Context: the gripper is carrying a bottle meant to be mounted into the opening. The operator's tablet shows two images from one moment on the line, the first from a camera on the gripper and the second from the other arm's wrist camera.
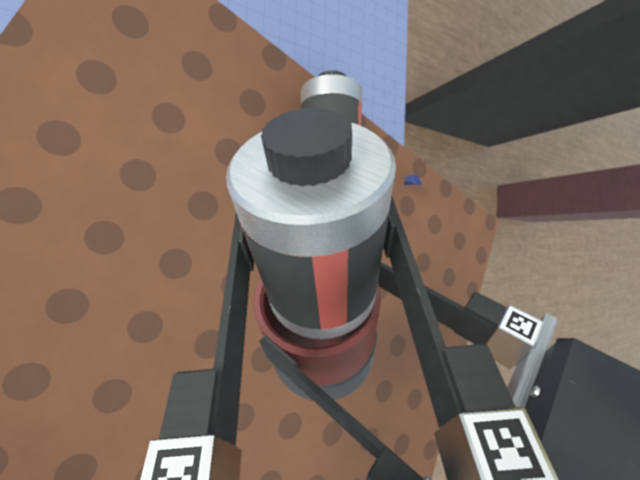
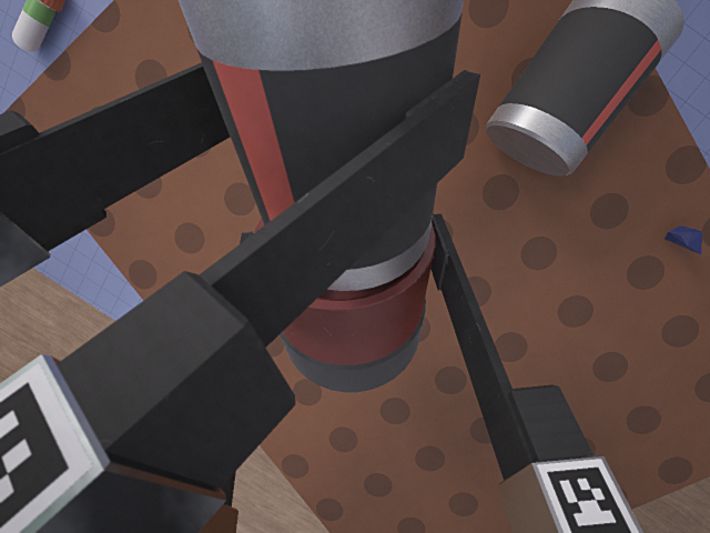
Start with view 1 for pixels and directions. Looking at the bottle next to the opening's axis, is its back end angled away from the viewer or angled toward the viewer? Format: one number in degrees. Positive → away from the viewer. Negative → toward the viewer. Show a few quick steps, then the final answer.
Leading end at (322, 288)
50 mm back along its center line: (316, 234)
If it were straight, that would be at (316, 231)
The difference has a component of 2.7 px toward the viewer
At about 1.49 px/mm, that's 2.7 / 1.49 = 1.8 mm
Its back end leans asin(1.8 / 50) = 2° that way, so its leading end points away from the viewer
So: -2
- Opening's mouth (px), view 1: (316, 293)
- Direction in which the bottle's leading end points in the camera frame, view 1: [0.08, 0.66, 0.75]
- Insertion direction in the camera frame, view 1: [0.08, 0.69, 0.72]
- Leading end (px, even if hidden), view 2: (350, 229)
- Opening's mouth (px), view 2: (342, 232)
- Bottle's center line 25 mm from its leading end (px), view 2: (344, 180)
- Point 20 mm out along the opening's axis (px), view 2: (338, 194)
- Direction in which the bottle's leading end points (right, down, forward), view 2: [0.09, 0.64, 0.77]
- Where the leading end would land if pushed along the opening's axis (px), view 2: (350, 234)
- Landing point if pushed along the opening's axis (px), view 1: (322, 291)
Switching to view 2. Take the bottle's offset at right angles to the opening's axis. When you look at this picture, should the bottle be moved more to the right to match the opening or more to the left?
left
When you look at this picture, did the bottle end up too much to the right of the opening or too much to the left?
right
